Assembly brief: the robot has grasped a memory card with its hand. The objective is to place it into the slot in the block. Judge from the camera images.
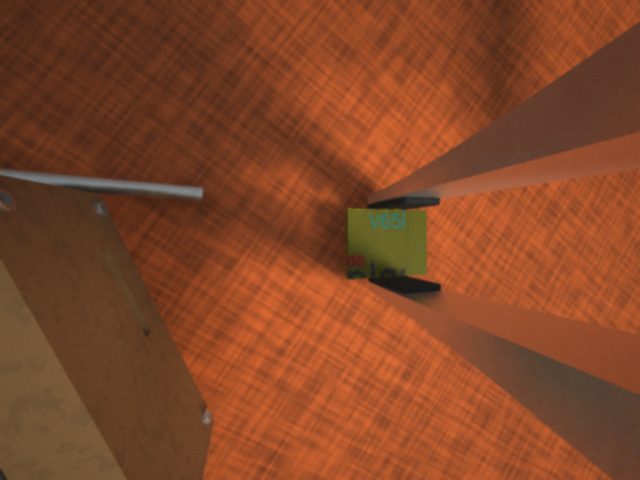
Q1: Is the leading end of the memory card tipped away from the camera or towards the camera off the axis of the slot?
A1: Towards

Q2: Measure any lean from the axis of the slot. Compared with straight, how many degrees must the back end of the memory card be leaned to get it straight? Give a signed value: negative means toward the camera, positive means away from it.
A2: -7°

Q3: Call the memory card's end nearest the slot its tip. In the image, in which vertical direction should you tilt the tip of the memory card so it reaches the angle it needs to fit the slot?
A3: Down

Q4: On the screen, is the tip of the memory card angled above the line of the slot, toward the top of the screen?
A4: Yes

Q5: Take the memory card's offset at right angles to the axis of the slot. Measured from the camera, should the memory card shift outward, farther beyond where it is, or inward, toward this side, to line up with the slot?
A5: Inward

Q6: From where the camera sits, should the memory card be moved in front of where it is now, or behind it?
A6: in front

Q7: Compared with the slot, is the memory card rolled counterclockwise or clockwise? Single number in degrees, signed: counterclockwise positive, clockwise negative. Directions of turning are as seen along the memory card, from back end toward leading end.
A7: -1

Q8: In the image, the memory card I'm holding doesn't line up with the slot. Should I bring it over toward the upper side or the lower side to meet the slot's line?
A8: upper

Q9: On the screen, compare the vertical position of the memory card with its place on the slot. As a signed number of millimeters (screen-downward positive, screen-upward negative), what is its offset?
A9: +13.1 mm

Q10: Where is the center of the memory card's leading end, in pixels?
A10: [346, 244]

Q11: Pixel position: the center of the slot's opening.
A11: [126, 292]

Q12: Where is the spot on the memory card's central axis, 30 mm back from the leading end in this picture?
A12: [421, 242]

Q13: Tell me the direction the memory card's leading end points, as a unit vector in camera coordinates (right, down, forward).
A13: [-0.95, 0.01, -0.31]

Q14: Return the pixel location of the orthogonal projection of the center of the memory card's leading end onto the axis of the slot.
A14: [336, 204]

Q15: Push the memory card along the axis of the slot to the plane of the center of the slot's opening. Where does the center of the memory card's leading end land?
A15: [156, 330]
